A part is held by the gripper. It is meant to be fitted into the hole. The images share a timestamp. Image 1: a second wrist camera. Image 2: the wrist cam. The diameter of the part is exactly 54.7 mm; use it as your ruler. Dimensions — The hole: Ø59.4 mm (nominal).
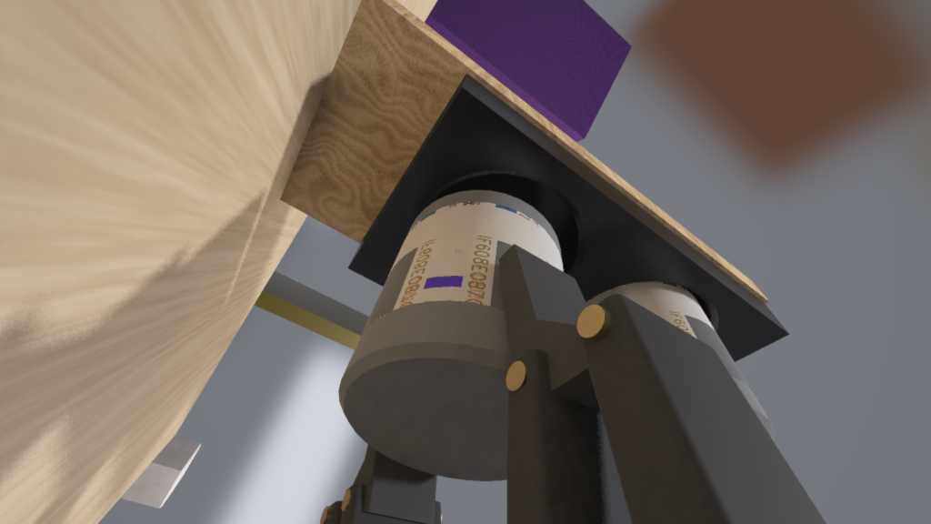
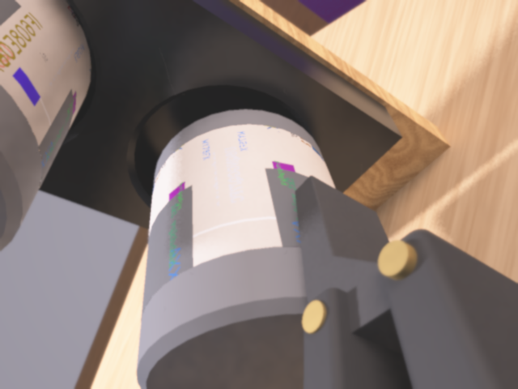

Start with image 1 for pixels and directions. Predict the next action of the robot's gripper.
Swing the part's rear end 4° to the right, pivoting on its leading end. Shift the part 5.2 mm to the right. Then push it straight in.

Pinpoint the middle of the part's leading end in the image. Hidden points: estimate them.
(482, 256)

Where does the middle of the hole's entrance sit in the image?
(496, 251)

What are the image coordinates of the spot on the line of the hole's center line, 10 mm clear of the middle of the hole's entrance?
(496, 268)

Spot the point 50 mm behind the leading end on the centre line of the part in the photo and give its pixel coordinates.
(463, 374)

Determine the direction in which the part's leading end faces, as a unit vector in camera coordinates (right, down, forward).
[0.13, -0.61, 0.78]

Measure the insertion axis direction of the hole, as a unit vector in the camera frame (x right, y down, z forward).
[0.07, -0.61, 0.79]

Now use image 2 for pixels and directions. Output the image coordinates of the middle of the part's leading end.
(240, 179)

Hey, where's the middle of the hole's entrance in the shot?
(224, 171)

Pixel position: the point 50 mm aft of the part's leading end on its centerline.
(260, 315)

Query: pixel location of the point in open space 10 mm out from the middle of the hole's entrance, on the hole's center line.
(224, 191)

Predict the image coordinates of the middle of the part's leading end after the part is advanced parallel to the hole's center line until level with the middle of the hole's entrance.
(240, 171)

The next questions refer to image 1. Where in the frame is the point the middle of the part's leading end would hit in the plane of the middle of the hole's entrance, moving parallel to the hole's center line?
(482, 250)

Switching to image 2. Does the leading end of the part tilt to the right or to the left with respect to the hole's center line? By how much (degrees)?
Left, 4°

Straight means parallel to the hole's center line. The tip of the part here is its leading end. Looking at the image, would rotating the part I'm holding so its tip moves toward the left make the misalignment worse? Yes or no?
Yes

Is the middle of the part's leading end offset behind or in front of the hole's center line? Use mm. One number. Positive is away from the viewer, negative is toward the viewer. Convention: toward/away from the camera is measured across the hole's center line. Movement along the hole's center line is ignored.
0.2
